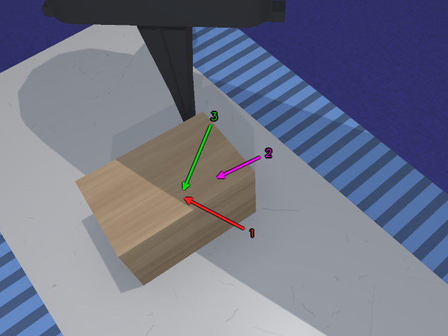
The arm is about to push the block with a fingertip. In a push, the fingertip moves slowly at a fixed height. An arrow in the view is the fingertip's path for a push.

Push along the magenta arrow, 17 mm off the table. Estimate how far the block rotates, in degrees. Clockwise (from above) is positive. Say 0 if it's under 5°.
0
